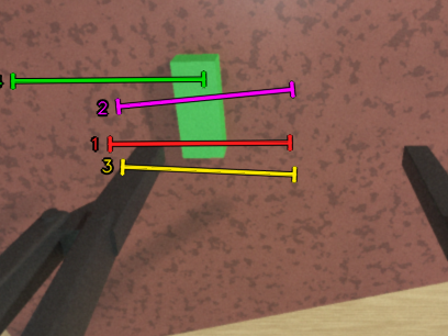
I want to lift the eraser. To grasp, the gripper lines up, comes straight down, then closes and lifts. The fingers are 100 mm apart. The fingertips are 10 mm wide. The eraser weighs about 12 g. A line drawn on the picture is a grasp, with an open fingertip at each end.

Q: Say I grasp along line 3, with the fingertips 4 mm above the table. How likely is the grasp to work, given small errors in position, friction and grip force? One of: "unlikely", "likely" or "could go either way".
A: unlikely
